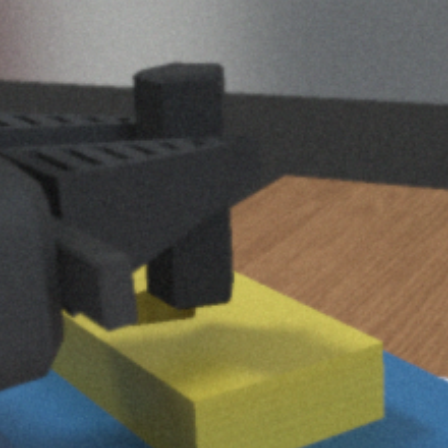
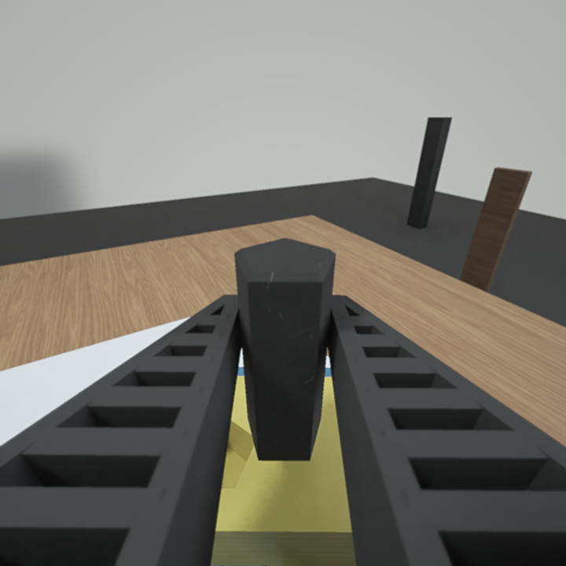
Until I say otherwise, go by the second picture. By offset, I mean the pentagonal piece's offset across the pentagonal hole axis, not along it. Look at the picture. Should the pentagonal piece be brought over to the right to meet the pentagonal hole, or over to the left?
left

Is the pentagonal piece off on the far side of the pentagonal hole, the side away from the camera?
No

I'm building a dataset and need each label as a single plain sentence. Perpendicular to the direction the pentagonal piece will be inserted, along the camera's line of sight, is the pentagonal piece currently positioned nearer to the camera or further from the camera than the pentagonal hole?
It is positioned nearer to the camera.
